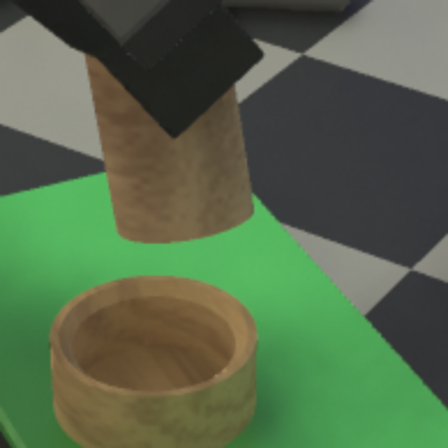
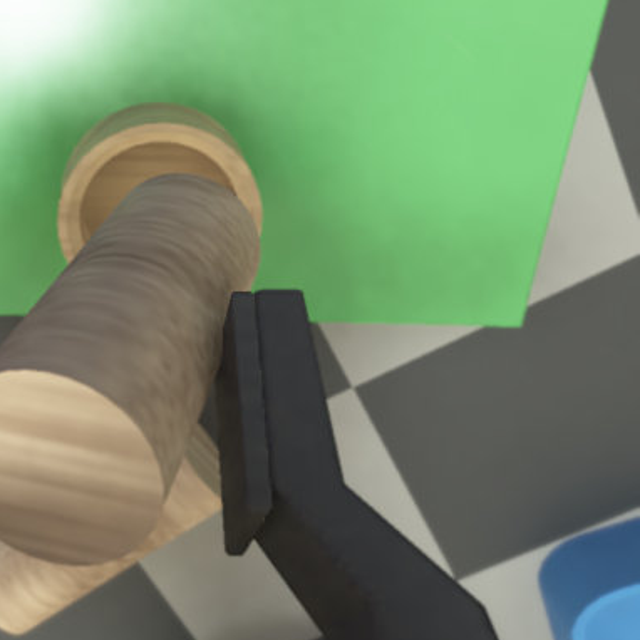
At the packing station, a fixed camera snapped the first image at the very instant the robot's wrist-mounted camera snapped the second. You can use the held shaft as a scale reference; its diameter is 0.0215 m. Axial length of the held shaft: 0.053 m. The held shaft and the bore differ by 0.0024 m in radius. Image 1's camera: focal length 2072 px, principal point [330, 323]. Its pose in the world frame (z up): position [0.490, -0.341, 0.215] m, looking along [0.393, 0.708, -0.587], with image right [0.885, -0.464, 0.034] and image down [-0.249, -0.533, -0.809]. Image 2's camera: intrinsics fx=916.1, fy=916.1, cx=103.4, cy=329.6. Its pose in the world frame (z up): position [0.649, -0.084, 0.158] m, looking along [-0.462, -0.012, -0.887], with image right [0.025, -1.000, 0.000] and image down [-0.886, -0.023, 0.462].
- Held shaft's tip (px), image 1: [185, 219]
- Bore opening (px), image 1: [153, 333]
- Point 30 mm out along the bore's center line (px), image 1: [150, 175]
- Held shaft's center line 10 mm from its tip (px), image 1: [175, 158]
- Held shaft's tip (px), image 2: [183, 247]
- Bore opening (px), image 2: [159, 224]
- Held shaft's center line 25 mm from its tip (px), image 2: [133, 330]
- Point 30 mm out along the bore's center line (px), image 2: [172, 305]
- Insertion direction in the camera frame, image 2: [0.00, -0.46, 0.89]
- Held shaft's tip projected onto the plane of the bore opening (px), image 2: [172, 195]
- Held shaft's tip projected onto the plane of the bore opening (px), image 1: [186, 332]

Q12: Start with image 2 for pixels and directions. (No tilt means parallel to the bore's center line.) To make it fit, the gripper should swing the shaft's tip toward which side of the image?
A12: Left

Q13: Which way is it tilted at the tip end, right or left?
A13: right

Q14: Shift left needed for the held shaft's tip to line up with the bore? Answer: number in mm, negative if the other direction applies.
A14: 2.9

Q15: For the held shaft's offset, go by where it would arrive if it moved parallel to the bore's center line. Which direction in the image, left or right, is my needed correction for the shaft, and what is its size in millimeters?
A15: Left, 2.9 mm

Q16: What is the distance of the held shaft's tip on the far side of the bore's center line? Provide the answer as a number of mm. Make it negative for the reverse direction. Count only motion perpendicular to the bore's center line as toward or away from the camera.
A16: -4.4

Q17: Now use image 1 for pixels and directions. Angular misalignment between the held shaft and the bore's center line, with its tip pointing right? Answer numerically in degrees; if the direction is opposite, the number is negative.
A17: 8

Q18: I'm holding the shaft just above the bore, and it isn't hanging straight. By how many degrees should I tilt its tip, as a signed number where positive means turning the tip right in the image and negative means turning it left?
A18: -8°
